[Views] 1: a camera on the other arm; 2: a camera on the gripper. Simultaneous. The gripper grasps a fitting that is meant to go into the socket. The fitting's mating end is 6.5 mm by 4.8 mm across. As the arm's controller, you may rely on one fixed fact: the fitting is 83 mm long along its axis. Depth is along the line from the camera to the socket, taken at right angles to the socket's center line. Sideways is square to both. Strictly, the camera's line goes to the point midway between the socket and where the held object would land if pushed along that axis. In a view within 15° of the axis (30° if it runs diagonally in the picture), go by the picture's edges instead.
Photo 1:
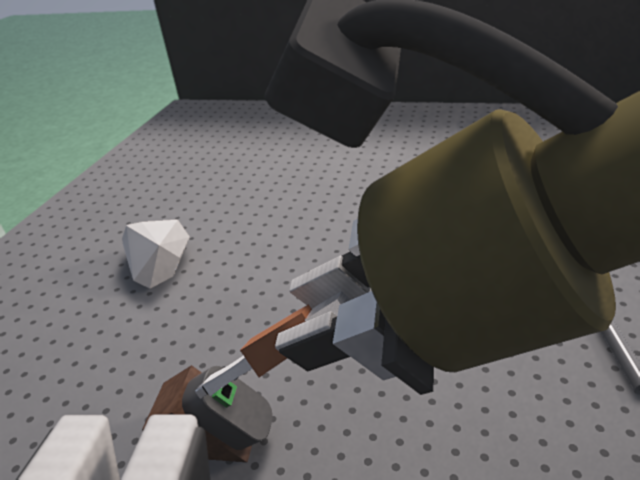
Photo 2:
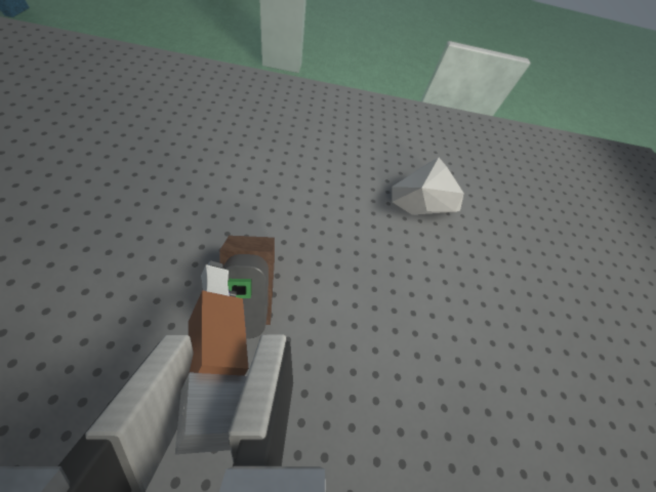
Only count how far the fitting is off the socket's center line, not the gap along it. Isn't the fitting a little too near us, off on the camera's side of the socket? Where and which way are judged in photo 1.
Yes
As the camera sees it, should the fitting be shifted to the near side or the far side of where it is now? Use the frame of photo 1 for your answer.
the far side
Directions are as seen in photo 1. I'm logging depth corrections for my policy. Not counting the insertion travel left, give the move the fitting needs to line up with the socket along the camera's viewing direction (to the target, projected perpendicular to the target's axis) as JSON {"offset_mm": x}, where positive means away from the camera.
{"offset_mm": 17}
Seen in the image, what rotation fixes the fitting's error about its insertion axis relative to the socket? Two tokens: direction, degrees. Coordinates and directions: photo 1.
anticlockwise 23.2
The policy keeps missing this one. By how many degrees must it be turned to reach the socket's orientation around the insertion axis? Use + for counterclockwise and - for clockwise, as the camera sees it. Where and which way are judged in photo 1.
23.2°
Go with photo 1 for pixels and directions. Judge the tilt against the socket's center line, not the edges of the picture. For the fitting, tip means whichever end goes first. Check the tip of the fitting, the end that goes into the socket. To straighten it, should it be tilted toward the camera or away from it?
Away from it
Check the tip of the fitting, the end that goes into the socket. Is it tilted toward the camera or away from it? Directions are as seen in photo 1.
Toward the camera
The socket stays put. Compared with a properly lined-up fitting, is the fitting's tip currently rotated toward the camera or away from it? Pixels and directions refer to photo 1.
The tip is rotated 15.1° toward the camera.
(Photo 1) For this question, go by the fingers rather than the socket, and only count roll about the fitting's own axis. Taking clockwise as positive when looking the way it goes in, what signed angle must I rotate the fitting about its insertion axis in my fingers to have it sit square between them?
-31.1°
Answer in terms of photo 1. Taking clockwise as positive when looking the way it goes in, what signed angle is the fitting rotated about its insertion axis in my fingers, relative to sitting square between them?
31.1°
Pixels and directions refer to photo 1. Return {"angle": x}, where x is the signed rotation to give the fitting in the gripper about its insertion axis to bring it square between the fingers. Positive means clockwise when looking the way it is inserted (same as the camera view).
{"angle": -31.1}
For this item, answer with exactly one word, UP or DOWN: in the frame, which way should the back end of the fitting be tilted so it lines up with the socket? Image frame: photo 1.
DOWN
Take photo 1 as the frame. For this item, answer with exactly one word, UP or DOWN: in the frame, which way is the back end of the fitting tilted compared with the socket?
UP
